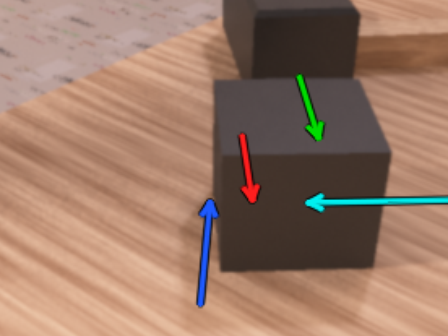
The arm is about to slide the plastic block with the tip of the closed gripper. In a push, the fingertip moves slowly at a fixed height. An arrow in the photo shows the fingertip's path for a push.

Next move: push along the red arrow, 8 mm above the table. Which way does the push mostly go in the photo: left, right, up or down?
down

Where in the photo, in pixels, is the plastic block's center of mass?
(291, 172)

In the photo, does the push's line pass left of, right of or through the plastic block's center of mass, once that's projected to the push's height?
Left of it

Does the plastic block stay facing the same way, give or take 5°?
No.
